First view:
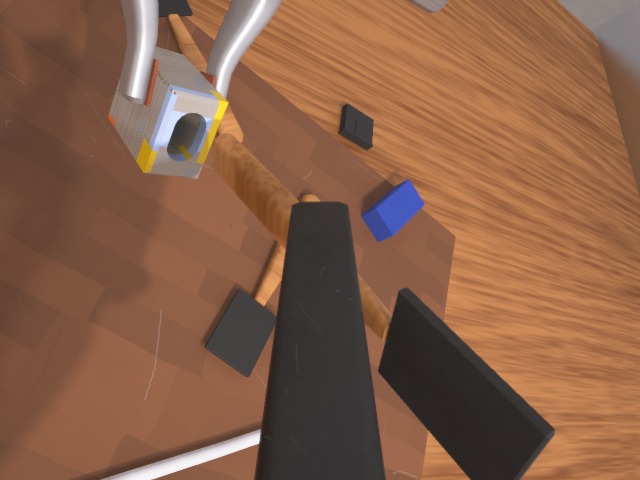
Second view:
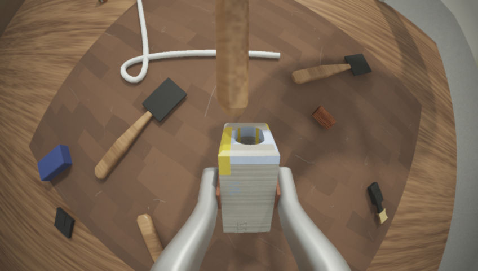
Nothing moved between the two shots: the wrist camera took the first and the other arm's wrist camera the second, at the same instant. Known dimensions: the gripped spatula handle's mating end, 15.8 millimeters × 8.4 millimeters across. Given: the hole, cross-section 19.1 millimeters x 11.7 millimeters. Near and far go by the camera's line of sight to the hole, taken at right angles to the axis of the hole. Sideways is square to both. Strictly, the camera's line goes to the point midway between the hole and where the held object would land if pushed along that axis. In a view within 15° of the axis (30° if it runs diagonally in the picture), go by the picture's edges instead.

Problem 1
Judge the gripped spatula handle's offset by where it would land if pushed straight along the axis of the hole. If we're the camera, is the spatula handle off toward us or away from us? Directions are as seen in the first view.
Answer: away from us
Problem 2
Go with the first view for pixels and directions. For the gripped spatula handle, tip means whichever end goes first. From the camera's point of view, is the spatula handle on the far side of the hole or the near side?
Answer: The far side
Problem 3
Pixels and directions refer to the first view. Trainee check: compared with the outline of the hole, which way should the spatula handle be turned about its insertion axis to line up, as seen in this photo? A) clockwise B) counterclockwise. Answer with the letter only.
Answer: A
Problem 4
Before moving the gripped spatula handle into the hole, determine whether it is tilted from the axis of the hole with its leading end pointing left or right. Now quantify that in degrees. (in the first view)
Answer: Left, 2°
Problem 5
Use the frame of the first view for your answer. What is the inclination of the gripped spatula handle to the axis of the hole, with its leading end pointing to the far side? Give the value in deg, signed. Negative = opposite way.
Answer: 2
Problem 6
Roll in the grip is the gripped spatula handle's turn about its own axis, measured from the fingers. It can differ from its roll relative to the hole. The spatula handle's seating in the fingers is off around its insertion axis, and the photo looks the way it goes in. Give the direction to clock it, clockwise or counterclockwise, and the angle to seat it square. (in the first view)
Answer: counterclockwise, 6°
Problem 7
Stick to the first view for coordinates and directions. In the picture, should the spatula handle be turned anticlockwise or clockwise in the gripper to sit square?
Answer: anticlockwise
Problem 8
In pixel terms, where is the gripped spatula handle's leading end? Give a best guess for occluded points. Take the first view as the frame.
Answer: [219, 148]
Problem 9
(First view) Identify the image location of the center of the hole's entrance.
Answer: [186, 137]
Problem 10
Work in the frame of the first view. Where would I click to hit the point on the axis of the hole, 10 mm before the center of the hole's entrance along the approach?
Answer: [198, 153]
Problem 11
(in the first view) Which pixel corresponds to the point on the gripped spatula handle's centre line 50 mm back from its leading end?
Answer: [298, 232]
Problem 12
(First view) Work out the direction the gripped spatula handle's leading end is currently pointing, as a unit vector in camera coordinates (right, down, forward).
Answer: [-0.56, -0.58, 0.59]
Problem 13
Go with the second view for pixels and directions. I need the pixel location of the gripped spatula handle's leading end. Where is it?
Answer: [231, 112]
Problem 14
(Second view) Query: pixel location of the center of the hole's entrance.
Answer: [249, 134]
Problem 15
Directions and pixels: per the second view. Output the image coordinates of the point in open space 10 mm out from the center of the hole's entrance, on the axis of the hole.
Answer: [249, 110]
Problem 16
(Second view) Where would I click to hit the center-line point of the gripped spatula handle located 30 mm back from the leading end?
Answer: [231, 30]
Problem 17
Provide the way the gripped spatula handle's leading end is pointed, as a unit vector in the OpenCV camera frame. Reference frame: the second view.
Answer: [0.00, 0.90, 0.43]
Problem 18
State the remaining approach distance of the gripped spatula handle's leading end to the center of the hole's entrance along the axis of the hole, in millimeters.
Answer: 10.2 mm
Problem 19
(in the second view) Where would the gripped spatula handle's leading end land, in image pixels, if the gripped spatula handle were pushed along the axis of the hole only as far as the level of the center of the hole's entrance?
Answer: [232, 137]
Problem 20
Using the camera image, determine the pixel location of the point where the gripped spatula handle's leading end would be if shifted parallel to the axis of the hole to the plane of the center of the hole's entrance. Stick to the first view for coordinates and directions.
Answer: [206, 133]
